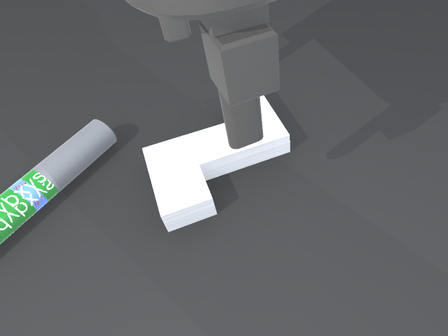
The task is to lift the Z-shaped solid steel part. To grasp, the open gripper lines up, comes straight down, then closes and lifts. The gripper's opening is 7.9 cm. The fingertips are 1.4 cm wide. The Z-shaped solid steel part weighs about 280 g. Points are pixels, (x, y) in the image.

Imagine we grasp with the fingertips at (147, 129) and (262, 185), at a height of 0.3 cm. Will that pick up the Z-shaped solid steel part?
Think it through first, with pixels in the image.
Way in: clear.
The fingers overlap it by 1.0 cm from their tips.
Width at the pads: 3.3 cm
Once gripped, the pads press on it about 10° from head-on.
Weight: about 280 g
Center of mass: (218, 150), 0.6 cm horizontally from the middle of where it's gripped
The pads can hold that.
Answer: Yes.
